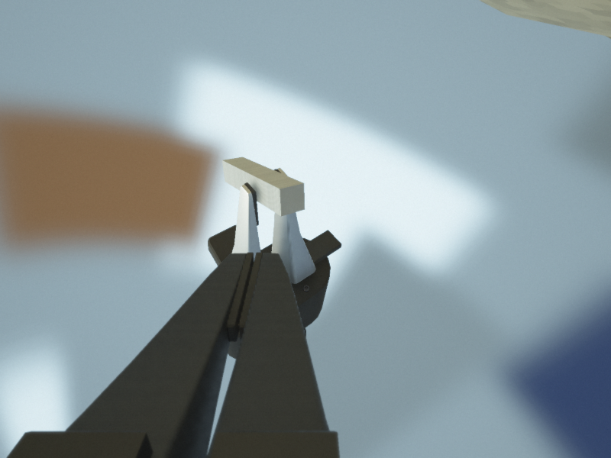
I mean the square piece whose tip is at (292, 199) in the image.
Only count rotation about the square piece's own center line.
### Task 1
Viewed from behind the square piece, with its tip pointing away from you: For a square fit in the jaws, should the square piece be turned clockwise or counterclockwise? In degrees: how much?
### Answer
Clockwise, 13.4°
